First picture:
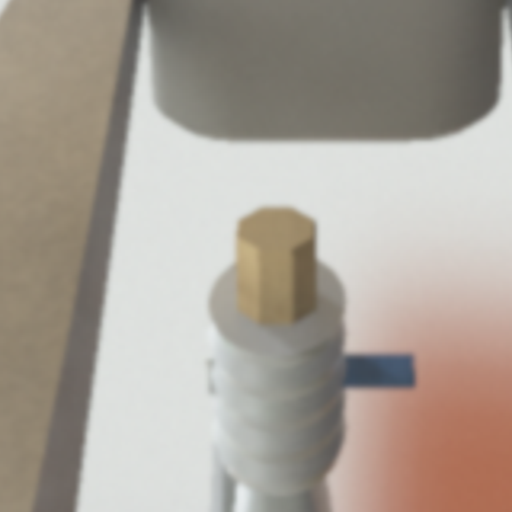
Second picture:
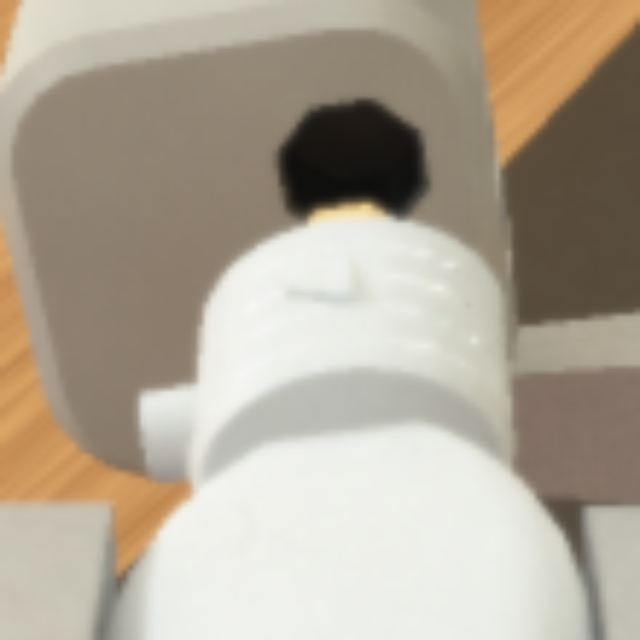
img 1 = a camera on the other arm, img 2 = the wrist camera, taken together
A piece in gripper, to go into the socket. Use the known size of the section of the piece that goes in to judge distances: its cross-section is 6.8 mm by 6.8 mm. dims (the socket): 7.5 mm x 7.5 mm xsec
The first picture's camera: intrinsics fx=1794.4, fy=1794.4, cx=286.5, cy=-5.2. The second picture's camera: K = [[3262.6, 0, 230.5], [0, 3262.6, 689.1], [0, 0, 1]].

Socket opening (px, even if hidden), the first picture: (273, 103)
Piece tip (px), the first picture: (275, 227)
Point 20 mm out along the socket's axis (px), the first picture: (277, 303)
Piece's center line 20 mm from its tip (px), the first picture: (279, 414)
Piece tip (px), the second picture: (353, 263)
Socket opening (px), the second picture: (352, 171)
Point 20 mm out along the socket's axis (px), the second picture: (352, 330)
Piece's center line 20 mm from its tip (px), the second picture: (351, 442)
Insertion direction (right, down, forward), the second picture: [0.03, -0.54, 0.84]
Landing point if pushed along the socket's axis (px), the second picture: (353, 170)
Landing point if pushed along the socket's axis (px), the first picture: (273, 103)
